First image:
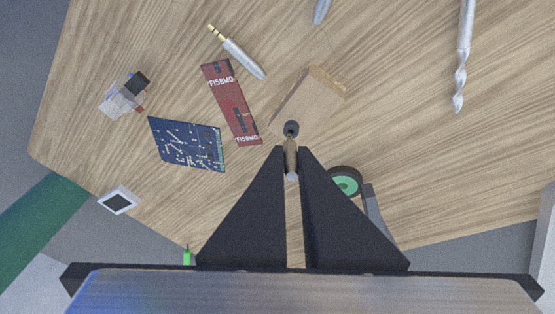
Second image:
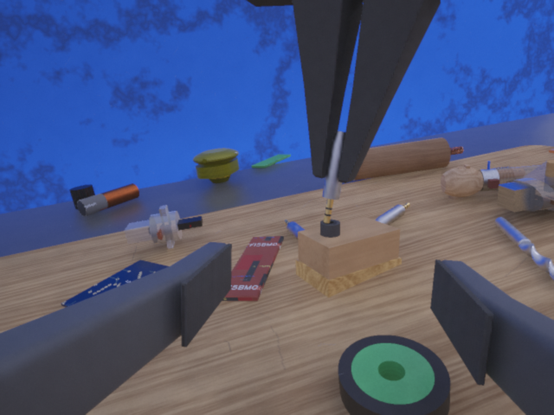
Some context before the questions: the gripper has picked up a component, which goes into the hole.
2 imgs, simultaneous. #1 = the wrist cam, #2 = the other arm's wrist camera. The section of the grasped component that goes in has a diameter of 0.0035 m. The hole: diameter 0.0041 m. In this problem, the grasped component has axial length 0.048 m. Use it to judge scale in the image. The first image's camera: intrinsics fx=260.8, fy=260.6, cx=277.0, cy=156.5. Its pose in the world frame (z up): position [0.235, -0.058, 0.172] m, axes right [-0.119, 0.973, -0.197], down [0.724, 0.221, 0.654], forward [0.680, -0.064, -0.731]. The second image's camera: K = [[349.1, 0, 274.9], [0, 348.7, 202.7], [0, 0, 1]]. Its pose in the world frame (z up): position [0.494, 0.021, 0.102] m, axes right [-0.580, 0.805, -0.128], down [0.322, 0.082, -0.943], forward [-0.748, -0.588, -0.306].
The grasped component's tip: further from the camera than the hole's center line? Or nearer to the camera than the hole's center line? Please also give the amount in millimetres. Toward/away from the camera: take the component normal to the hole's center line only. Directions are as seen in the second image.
nearer, 2.1 mm

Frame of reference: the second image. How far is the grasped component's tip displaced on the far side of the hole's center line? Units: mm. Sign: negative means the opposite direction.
-2.1

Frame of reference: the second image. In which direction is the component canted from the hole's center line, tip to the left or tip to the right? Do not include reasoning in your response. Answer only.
left

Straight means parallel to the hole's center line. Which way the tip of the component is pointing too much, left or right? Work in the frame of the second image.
It points too much to the left.

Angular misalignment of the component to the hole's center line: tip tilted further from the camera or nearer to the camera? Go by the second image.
nearer

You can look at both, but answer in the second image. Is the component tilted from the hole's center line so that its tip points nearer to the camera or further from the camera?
nearer
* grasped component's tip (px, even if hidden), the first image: (289, 135)
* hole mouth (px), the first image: (290, 131)
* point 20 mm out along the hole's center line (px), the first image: (287, 148)
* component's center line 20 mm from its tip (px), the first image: (290, 149)
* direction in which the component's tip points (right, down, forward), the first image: [0.01, -0.51, 0.86]
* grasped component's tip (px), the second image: (326, 222)
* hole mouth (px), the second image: (330, 222)
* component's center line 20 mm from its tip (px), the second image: (332, 186)
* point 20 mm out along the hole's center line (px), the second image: (330, 185)
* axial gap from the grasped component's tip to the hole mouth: 0.4 mm
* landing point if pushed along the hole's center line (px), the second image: (326, 223)
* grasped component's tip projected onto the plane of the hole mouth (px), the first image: (289, 135)
